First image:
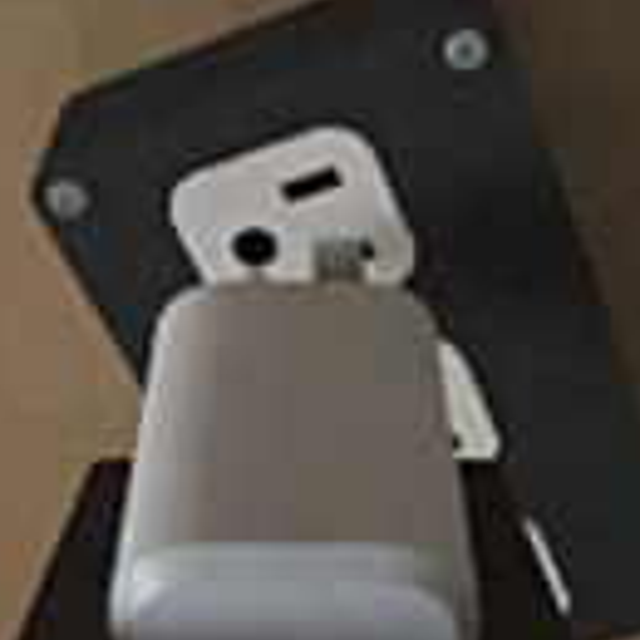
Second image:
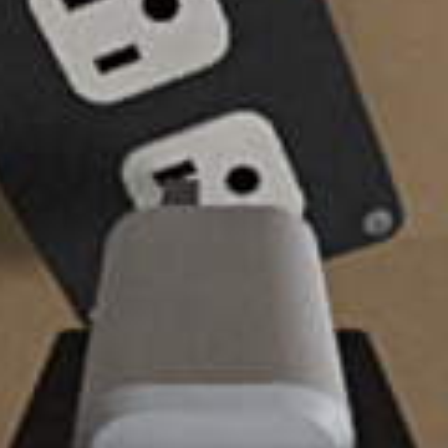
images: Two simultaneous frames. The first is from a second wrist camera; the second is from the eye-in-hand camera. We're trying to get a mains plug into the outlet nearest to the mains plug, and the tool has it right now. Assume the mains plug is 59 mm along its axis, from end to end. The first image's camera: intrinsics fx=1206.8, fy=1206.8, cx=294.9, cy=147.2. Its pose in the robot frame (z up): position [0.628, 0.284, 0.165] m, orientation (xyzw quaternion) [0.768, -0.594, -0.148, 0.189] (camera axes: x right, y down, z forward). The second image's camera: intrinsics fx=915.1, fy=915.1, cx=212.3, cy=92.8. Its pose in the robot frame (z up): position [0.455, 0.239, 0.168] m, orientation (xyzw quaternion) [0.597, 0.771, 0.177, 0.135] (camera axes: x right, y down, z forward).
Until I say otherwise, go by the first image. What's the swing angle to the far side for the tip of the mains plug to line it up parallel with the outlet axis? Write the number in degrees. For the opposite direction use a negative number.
1
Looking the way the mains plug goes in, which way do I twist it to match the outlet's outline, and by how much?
Counterclockwise, 23°
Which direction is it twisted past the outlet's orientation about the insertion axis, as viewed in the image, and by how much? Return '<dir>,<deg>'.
clockwise,23
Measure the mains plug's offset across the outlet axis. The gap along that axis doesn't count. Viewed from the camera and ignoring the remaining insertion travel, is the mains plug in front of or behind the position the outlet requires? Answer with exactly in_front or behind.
behind
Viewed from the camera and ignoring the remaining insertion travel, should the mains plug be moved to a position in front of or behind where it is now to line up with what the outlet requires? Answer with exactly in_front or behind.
in_front
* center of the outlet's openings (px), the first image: [294, 234]
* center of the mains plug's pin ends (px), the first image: [297, 281]
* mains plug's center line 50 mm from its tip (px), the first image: [295, 585]
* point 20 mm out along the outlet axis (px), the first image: [293, 319]
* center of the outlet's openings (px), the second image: [213, 191]
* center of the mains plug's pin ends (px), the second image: [210, 213]
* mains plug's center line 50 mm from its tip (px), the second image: [213, 425]
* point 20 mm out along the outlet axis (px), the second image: [213, 254]
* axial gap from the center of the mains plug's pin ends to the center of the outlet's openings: 9.7 mm
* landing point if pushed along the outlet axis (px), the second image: [210, 184]
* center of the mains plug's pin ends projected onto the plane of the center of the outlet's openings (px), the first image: [297, 242]
